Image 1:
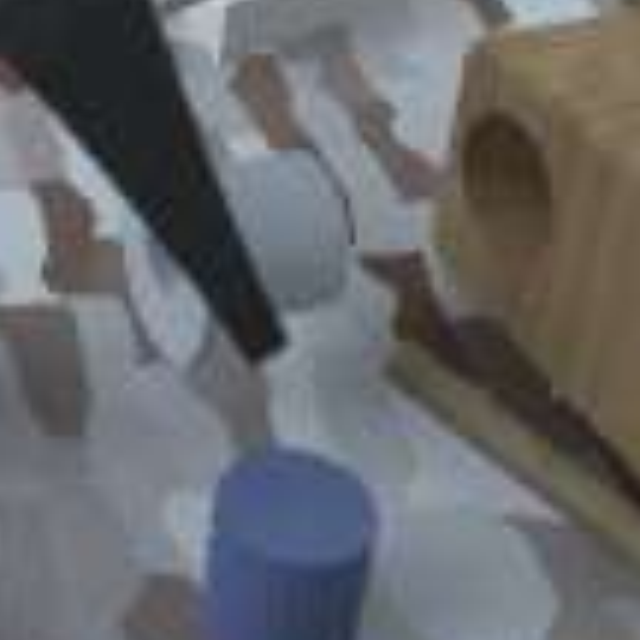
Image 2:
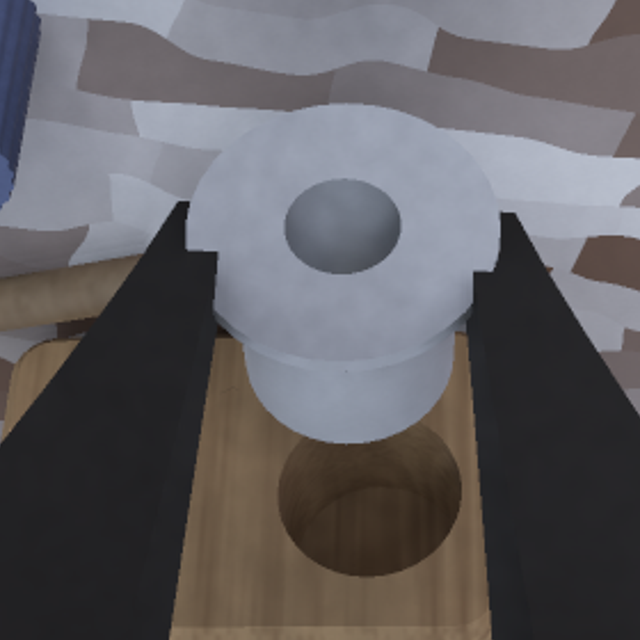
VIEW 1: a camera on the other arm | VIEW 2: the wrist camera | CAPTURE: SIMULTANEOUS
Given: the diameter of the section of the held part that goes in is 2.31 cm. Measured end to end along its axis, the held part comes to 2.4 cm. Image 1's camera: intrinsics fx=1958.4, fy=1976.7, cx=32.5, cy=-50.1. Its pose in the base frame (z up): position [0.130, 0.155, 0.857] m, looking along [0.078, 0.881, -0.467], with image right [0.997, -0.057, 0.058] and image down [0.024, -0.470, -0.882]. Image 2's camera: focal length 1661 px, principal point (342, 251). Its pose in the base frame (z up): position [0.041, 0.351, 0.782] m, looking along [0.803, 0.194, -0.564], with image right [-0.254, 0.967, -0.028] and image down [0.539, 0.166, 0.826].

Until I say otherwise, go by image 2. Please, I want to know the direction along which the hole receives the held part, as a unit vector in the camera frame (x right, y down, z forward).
[0.08, 0.56, 0.82]
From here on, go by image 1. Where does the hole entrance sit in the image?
(505, 187)
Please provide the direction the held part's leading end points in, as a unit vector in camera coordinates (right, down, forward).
[0.94, -0.11, 0.32]
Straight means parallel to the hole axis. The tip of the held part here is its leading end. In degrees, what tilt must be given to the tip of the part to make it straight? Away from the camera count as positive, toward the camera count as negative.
+2.1°
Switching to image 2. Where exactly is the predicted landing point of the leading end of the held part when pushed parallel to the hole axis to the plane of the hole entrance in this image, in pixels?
(370, 490)
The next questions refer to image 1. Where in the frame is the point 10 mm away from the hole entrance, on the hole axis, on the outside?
(451, 198)
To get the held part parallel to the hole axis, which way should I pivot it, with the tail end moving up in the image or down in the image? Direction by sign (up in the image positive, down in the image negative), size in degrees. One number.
-1.8
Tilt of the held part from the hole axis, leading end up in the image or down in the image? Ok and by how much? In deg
down, 1.8°
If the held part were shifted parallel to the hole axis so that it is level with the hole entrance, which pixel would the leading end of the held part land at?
(505, 187)
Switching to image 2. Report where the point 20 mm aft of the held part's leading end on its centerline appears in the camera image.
(343, 248)
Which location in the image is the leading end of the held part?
(349, 351)
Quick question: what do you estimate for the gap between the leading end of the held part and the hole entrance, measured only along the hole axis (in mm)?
34.6 mm
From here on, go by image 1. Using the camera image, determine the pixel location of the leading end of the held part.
(311, 228)
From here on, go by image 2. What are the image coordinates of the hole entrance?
(369, 490)
